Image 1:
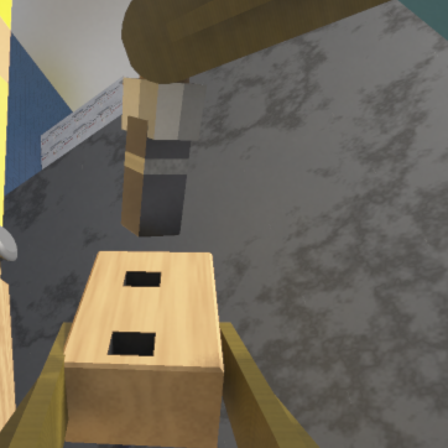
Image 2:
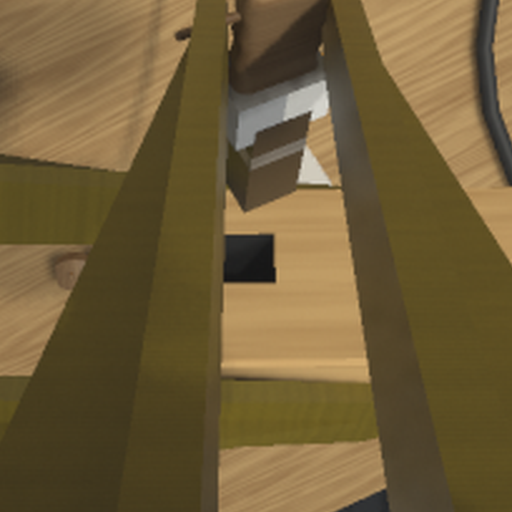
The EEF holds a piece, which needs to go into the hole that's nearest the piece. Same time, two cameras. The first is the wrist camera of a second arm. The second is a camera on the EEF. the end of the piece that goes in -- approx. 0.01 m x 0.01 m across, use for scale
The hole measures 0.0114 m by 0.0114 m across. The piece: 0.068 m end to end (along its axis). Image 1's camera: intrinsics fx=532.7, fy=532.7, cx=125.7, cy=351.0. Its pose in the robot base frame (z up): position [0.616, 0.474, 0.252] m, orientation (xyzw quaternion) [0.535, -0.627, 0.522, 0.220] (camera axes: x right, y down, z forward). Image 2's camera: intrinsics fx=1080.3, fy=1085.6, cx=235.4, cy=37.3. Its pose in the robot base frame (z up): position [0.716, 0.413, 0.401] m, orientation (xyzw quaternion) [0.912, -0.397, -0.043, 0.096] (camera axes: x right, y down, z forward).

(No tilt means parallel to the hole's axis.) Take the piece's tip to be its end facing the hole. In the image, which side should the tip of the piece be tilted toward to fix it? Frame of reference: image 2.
Right

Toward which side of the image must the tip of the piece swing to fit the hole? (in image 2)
Right

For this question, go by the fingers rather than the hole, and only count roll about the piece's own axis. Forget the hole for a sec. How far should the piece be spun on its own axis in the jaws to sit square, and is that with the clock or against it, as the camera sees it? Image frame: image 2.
27.8 degrees with the clock

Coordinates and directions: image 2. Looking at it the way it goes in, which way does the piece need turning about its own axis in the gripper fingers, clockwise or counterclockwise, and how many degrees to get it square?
27.8° clockwise

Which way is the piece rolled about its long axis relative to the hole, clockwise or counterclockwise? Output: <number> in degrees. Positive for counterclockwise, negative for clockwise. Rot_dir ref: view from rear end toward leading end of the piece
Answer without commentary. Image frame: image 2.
28.0

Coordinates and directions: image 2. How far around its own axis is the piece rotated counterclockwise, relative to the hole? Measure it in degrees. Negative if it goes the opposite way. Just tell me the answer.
28.0

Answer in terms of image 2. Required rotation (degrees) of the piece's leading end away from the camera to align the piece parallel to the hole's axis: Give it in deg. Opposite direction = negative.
-4.8

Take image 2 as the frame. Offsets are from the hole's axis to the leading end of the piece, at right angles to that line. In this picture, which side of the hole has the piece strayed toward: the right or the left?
It has strayed toward the right.

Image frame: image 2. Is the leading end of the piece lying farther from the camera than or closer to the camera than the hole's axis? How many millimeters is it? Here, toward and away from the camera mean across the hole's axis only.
4.3 mm closer

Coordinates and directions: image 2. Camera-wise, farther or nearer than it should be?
Nearer
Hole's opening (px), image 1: [132, 343]
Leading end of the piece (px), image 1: [149, 230]
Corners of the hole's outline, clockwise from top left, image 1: [112, 331], [156, 332], [153, 356], [106, 355]
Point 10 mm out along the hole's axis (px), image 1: [131, 308]
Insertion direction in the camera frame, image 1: [0.02, 0.84, 0.54]
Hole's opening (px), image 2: [245, 258]
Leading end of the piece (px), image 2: [255, 181]
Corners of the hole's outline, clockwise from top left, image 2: [216, 234], [274, 233], [275, 283], [215, 284]
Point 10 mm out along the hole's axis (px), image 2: [244, 227]
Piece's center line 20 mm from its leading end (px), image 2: [266, 110]
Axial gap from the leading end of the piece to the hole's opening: 28.9 mm
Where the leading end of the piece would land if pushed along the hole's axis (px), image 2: [256, 277]
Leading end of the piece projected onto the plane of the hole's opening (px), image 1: [149, 339]

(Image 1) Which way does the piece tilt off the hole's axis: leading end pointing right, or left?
Left

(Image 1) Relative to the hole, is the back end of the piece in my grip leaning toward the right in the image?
Yes
